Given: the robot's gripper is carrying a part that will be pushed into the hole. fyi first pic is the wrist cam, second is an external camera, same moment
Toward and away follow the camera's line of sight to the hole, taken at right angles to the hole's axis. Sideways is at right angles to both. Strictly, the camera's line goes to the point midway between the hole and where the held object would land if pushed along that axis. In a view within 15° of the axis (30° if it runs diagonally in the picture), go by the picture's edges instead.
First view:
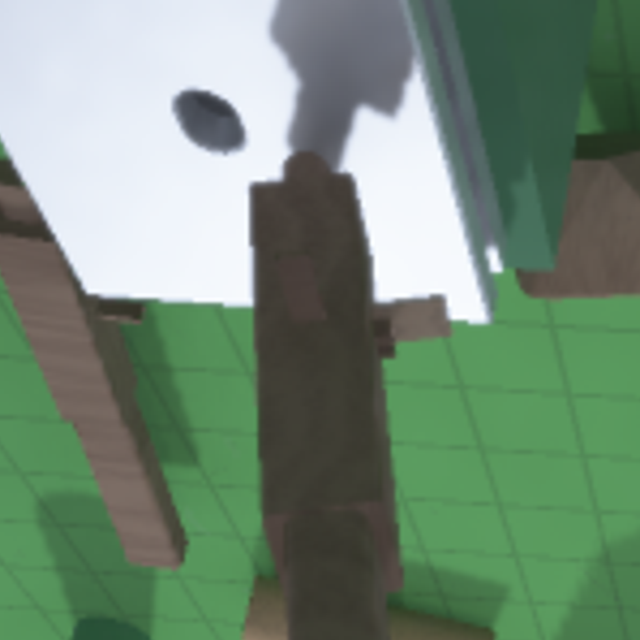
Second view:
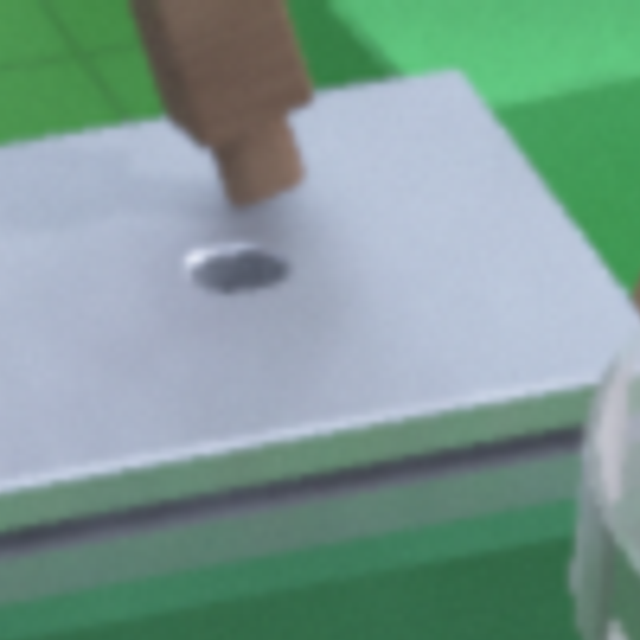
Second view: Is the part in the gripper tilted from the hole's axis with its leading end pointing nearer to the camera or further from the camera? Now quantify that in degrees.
nearer, 9°
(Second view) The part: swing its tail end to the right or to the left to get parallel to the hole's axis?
right
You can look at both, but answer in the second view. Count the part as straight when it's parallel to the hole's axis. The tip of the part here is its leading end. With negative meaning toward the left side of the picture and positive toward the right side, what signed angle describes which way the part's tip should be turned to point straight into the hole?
-20°
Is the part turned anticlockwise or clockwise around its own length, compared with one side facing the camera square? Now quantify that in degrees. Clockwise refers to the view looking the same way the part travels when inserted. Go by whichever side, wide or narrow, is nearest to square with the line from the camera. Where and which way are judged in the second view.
Unclear from this view: somewhere between 12° clockwise and 19° anticlockwise. I'd look again from closer, or from another side.
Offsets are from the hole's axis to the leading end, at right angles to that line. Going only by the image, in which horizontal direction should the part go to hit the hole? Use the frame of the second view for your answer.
Leftward
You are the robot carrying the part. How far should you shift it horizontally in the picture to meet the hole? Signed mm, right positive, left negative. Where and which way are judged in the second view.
-1.7 mm
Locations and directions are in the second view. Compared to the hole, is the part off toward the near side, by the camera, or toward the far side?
Toward the far side, 8.1 mm.
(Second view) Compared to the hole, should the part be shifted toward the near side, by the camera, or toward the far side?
Toward the near side, 8.1 mm.
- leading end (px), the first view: x=308, y=180
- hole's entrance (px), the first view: x=210, y=122
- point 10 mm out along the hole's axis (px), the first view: x=185, y=227
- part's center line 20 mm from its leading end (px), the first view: x=319, y=340
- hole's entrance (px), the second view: x=237, y=268
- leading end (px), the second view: x=267, y=188
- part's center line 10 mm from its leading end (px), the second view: x=221, y=50
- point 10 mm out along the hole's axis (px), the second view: x=243, y=135
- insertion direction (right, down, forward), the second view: [-0.07, 0.73, 0.68]
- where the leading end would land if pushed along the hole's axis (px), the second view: x=266, y=201
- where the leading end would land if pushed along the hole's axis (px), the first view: x=310, y=170
